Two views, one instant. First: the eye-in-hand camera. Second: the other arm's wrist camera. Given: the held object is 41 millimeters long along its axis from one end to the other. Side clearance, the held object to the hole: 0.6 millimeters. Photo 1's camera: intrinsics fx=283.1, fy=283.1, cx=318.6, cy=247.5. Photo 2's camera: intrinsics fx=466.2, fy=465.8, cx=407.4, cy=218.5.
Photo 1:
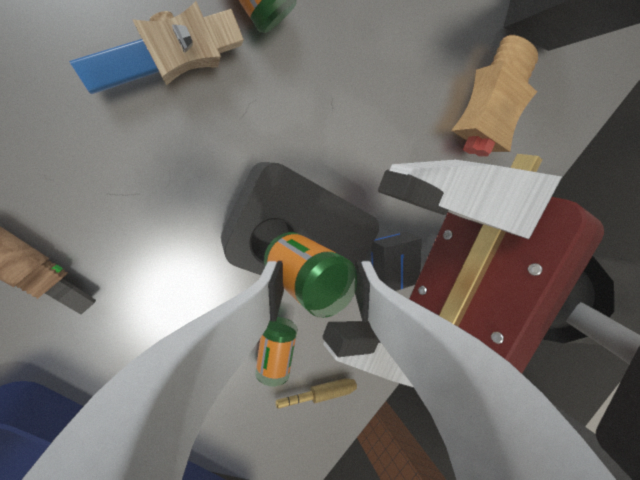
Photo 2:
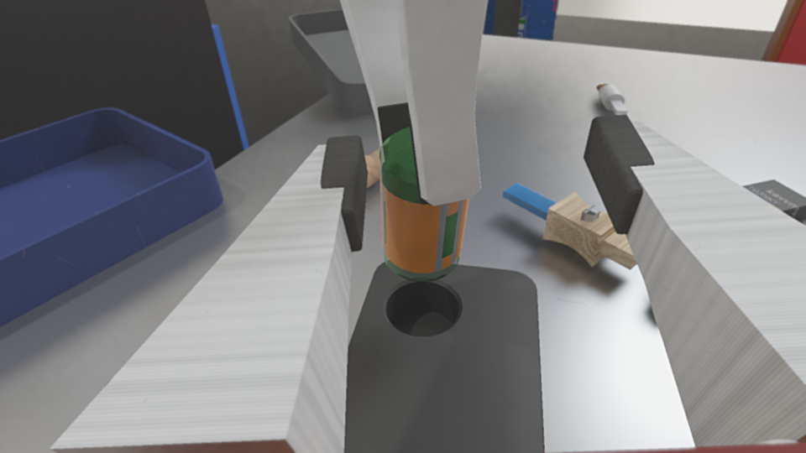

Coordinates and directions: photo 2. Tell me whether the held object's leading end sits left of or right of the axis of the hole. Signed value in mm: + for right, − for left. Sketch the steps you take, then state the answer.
Leading end at x=421, y=254, hole at x=422, y=305
Gap along the axis ≈ 22.7 mm
Pushed straight in, it lands at x=421, y=305
Its miss has a component of 0.7 px left
Scale that way ≈ 2.97 px/mm
Offset = 0.7 / 2.97 = 0.2 mm
Answer: -0.2

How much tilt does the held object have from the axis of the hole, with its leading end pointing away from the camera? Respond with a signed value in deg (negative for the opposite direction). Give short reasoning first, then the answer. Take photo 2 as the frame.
If it were straight, the held object would be seen about 49° from end-on
It's seen about 40° from end-on
Its tail end leans 49 - 40 = 9° closer to the camera, so its leading end points farther from the camera
Answer: 9

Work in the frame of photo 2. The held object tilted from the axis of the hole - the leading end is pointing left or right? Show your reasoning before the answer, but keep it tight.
Leading end at x=421, y=254
20 mm back along its center line: x=423, y=208
If it were straight, that would be at x=420, y=201
The difference has a component of 3.1 px right
At about 3.58 px/mm, that's 3.1 / 3.58 = 0.9 mm
Its tail end leans asin(0.9 / 20) = 3° that way, so its leading end points left
Answer: left

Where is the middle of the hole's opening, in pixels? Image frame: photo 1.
x=274, y=242

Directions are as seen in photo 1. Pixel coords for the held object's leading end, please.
x=286, y=255

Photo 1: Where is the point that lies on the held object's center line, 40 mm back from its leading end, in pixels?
x=333, y=289

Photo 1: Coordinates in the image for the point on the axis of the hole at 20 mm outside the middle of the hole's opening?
x=284, y=253

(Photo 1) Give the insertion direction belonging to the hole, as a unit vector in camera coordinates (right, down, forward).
[-0.37, -0.29, 0.88]

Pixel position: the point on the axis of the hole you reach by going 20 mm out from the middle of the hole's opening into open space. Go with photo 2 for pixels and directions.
x=422, y=260

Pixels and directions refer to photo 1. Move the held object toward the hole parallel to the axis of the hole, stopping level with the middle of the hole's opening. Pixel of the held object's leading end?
x=275, y=242

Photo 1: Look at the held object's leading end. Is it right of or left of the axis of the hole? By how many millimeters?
right, 0.2 mm
